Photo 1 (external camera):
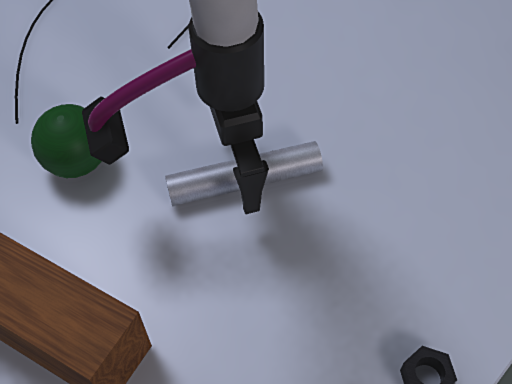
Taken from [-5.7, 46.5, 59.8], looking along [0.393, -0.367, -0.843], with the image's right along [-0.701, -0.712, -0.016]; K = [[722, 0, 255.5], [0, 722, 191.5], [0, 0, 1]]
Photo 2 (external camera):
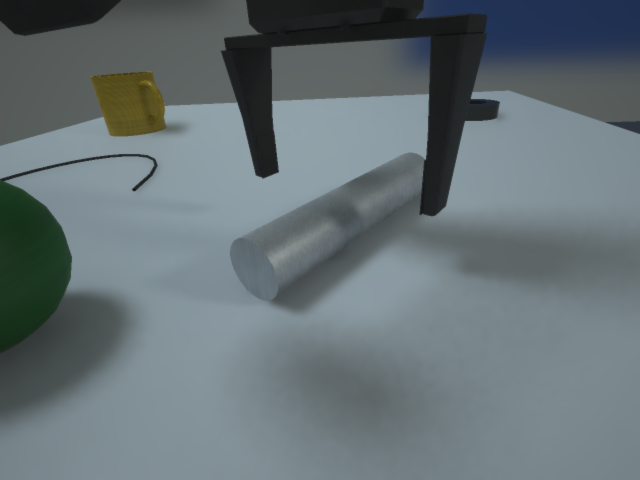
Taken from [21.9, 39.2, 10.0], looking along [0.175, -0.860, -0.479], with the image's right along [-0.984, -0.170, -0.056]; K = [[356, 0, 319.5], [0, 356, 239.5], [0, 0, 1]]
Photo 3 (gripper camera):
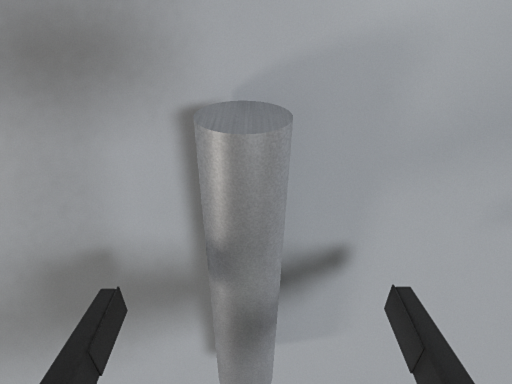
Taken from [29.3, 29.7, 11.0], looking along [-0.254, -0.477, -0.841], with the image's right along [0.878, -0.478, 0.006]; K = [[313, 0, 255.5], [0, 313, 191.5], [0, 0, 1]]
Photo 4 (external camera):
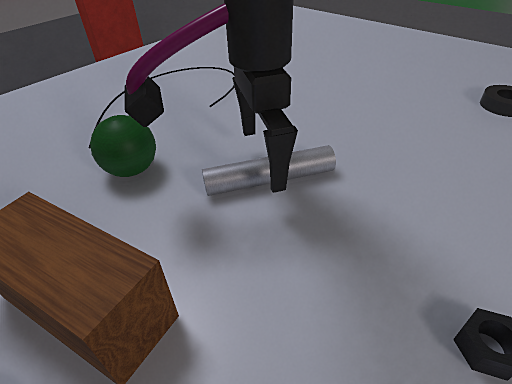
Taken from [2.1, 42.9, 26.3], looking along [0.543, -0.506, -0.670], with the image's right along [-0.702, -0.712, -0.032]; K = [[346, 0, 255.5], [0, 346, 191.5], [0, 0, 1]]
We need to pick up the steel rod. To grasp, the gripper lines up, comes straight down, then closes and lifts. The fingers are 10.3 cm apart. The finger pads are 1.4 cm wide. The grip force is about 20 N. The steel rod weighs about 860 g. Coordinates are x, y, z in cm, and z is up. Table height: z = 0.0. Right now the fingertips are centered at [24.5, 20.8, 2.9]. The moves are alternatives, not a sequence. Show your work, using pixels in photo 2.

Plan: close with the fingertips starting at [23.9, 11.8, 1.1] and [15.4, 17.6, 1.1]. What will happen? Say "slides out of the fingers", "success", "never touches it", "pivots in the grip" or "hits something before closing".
Open fingertips: [359, 170] and [492, 200]
Their height above the table: 1.1 cm
Way in: clear.
The fingers overlap it by 2.0 cm from their tips.
Width at the pads: 3.0 cm
Once gripped, the pads press on it head-on.
Weight: about 860 g
Center of mass: [351, 210], 7.2 cm horizontally from the middle of where it's gripped
That's more twist than the pads can resist.
Answer: pivots in the grip

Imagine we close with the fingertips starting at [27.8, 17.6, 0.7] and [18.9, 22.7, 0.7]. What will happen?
Open fingertips: [295, 202] and [443, 244]
Their height above the table: 0.7 cm
Way in: clear.
The fingers overlap it by 2.3 cm from their tips.
Width at the pads: 3.0 cm
Once gripped, the pads press on it head-on.
Weight: about 860 g
Center of mass: [351, 210], 0.4 cm horizontally from the middle of where it's gripped
The pads can hold that.
Answer: It's held firmly, and lifts cleanly.
